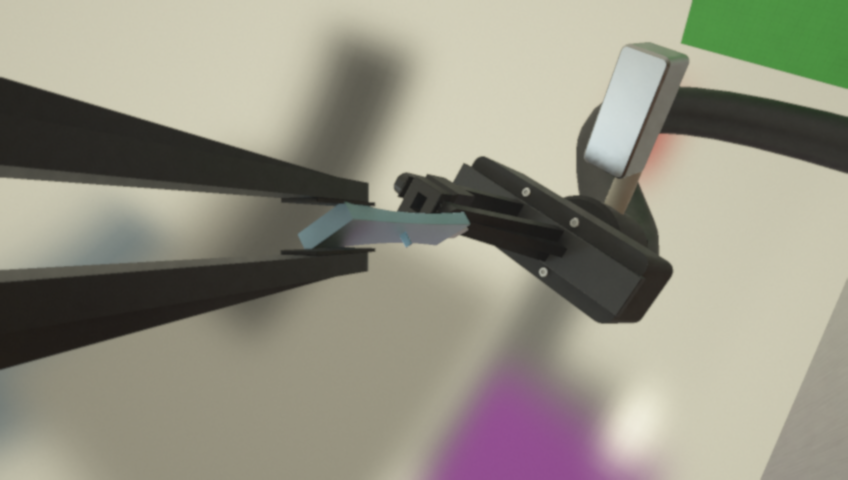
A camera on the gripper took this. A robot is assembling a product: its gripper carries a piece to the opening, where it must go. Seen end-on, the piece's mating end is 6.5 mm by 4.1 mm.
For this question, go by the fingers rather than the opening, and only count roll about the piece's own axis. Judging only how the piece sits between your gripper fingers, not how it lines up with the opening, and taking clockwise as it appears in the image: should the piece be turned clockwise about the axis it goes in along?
Yes

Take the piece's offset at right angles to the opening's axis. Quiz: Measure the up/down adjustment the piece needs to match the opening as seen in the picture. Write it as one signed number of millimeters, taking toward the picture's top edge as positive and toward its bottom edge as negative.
+9.3 mm

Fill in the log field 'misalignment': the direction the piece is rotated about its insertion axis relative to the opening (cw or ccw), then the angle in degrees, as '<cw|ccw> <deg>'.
cw 28

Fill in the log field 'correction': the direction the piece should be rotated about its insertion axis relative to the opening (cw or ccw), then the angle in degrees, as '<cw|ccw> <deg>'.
ccw 28

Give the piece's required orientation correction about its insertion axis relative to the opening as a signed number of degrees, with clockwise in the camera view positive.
-28°

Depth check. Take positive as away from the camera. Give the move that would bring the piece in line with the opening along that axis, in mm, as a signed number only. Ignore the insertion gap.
+17.6

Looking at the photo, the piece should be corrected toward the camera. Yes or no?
No
